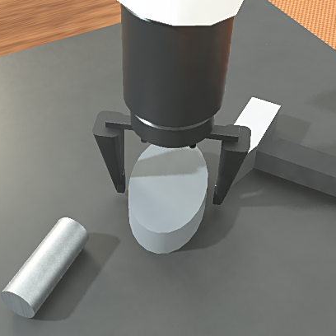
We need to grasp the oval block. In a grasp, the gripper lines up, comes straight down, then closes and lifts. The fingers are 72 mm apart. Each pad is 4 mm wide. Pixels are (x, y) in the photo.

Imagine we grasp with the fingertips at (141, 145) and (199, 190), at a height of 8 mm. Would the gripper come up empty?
Yes.
